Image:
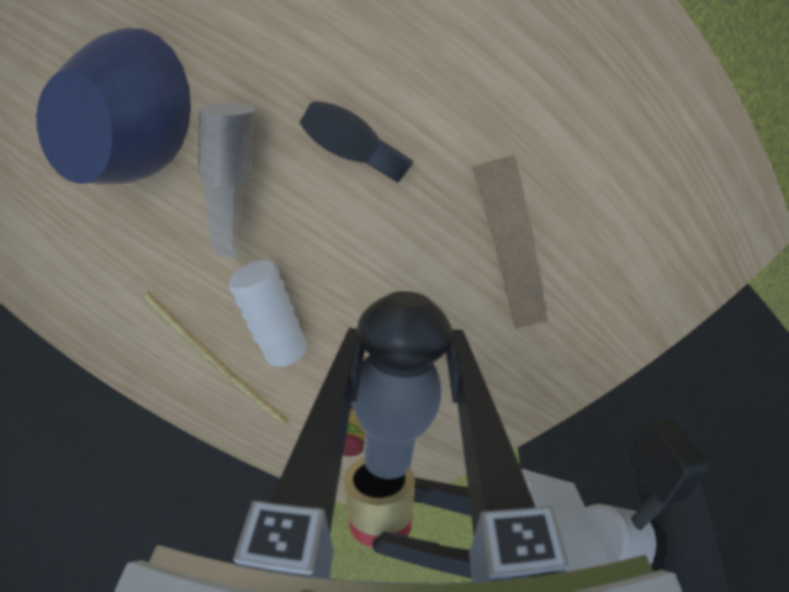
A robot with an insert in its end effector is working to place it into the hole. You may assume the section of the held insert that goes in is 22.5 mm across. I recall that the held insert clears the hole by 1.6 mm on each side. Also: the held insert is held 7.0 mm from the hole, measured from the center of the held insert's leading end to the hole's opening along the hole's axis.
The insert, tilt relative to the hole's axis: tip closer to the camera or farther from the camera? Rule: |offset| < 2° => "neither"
neither

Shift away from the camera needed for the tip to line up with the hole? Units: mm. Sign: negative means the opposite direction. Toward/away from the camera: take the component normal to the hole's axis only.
-4

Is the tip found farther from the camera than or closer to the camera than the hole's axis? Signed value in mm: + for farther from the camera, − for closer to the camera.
+4
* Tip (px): (387, 462)
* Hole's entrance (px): (379, 478)
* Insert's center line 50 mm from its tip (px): (398, 376)
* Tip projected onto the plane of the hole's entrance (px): (387, 472)
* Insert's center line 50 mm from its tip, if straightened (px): (386, 376)
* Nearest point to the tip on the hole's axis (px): (378, 468)
